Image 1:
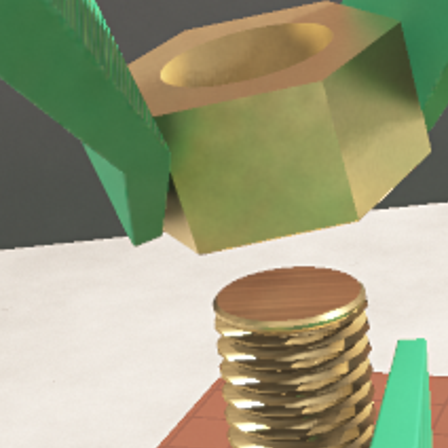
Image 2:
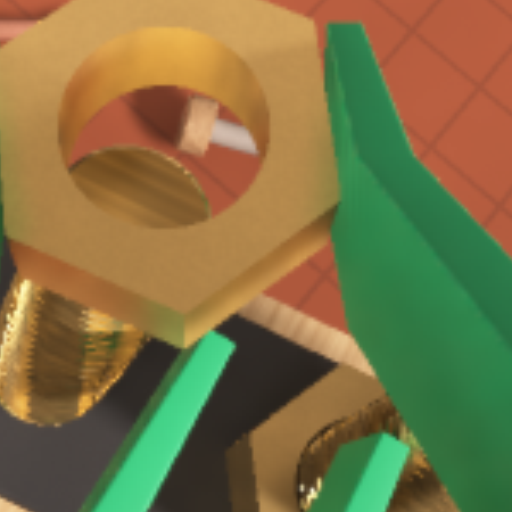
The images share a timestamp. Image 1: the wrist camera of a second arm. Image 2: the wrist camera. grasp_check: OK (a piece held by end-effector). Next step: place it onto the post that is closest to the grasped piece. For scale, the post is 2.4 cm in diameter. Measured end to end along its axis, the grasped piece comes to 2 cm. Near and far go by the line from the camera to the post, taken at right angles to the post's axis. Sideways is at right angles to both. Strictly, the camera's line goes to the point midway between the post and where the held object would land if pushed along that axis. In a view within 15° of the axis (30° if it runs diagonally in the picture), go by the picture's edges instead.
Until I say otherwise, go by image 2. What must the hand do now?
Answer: Swing the piece's top 9 degrees to the right and 6 degrees away from the viewer, pivoting on its leading end. Shift the piece 1 mm to the left and 2 mm toward the viewer. Then push it straight on.
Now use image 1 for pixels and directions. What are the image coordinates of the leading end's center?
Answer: [285, 184]
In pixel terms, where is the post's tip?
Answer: [289, 292]
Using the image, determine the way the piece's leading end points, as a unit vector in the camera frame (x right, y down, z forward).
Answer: [0.18, 0.85, 0.49]
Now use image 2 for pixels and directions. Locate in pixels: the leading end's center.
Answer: [164, 176]
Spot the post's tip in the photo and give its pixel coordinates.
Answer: [130, 223]
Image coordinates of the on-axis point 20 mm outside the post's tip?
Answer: [157, 179]
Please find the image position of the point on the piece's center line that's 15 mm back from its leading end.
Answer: [163, 139]
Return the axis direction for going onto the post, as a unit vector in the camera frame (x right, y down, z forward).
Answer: [-0.19, 0.40, 0.90]
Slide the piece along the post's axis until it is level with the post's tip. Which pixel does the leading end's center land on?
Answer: [142, 213]
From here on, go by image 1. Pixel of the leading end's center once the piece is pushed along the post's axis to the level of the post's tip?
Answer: [295, 287]
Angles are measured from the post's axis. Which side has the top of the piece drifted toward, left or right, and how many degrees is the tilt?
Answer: Left, 10°
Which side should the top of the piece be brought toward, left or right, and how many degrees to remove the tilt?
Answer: Right, 10°
